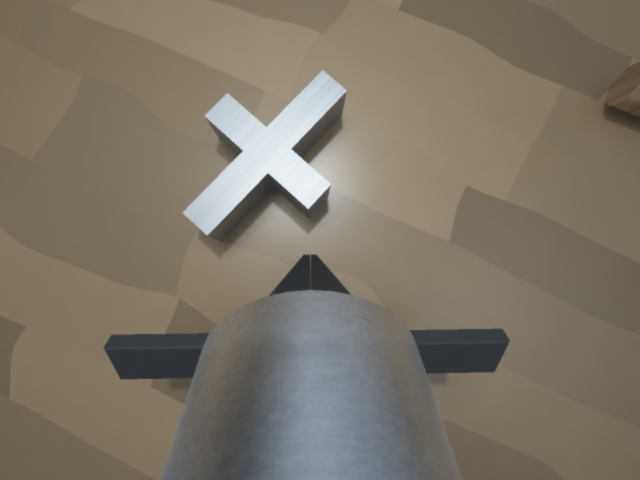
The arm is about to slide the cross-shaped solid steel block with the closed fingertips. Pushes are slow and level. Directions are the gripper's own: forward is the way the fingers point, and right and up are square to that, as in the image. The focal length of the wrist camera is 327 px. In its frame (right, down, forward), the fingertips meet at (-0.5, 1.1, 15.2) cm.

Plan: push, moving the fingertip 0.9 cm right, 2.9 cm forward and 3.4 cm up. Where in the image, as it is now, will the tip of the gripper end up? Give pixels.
(327, 171)

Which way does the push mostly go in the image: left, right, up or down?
up

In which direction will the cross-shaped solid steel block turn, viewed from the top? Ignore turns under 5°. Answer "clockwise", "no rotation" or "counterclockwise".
counterclockwise
